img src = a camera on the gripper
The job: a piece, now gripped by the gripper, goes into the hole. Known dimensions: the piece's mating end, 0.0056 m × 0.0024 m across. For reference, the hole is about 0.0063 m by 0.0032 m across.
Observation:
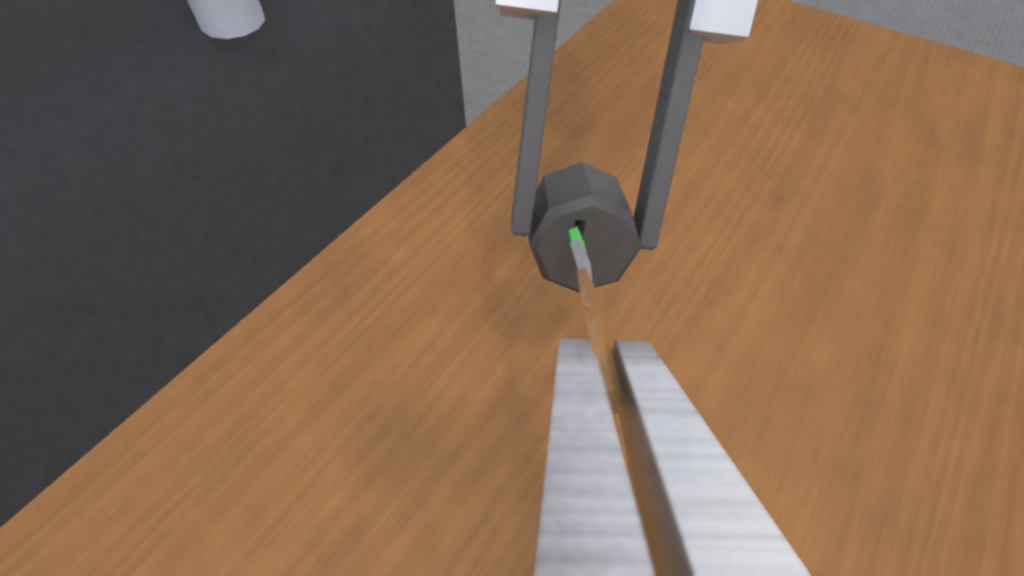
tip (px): (576, 234)
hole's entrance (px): (579, 229)
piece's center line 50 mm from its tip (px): (601, 347)
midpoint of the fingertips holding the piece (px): (600, 350)
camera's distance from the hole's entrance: 15.8 cm
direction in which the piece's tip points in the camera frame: [0.00, -0.56, 0.83]
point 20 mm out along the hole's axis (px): (587, 265)
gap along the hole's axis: 5 mm
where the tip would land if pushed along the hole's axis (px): (574, 227)

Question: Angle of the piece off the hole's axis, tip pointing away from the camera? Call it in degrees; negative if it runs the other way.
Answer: 0

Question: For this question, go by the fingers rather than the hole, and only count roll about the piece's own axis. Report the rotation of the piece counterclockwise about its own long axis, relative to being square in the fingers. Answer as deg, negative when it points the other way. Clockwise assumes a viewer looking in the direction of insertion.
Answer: +28

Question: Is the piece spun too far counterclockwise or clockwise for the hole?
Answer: Counterclockwise

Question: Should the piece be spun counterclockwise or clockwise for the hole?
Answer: Clockwise

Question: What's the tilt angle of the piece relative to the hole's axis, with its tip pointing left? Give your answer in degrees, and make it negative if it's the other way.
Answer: 0

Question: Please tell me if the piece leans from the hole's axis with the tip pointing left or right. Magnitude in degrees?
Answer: 0 degrees

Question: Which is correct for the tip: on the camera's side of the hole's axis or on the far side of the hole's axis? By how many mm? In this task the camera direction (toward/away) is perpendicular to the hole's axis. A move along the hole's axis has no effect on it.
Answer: camera's side, 1 mm

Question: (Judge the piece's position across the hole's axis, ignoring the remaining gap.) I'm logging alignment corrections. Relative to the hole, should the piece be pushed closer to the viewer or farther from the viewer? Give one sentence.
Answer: It should be pushed farther from the viewer.
